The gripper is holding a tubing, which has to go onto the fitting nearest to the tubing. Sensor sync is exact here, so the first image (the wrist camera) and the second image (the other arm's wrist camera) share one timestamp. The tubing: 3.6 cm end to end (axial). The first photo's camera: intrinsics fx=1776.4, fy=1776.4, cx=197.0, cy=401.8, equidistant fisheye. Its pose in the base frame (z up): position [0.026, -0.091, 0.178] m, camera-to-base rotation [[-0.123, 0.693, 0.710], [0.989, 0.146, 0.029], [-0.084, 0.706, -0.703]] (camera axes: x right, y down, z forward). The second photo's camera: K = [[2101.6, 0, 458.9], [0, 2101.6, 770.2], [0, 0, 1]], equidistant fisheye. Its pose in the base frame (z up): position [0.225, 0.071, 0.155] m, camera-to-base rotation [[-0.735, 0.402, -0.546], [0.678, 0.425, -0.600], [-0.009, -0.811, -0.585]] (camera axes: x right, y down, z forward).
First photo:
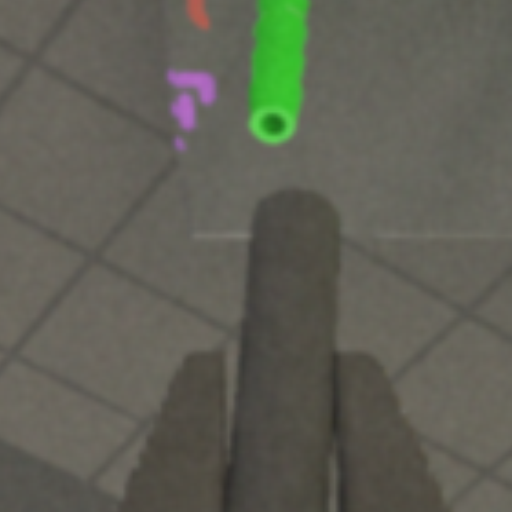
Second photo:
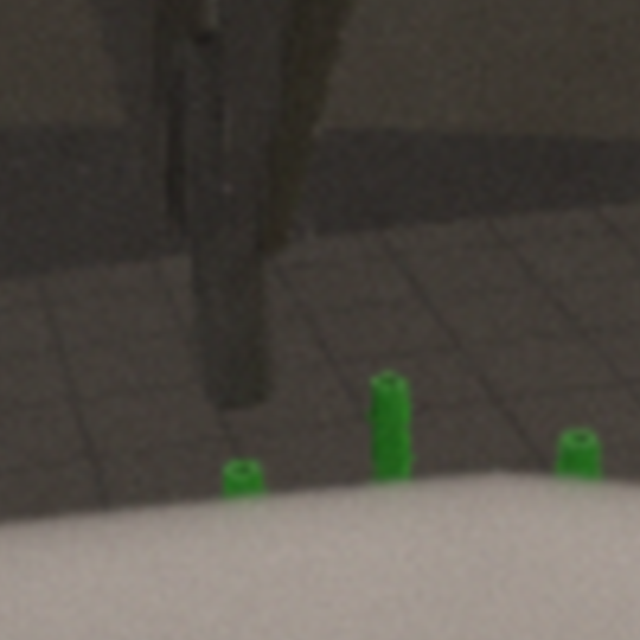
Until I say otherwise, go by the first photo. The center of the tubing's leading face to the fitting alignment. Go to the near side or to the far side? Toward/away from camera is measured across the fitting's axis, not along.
near side

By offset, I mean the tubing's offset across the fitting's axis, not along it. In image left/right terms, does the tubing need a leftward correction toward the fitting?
Yes

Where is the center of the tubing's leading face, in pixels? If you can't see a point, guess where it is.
[296, 221]

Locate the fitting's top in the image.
[272, 124]

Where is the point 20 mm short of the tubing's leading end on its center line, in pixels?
[284, 396]

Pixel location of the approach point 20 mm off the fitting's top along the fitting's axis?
[258, 280]

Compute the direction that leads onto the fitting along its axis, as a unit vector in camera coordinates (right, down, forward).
[0.08, -0.71, 0.70]

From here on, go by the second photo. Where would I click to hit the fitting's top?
[241, 468]

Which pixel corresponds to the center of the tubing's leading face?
[237, 394]

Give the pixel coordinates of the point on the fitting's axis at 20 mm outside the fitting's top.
[229, 286]

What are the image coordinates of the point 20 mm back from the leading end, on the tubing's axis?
[225, 203]

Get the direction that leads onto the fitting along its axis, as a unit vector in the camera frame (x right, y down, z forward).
[0.01, 0.81, 0.58]

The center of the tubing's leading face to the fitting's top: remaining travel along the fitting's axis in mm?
9.9 mm

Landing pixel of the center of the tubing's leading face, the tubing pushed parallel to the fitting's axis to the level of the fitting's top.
[243, 483]

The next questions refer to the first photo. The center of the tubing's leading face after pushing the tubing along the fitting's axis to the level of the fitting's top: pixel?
[301, 147]

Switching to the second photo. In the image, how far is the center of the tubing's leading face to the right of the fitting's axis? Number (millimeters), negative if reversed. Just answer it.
+0.1
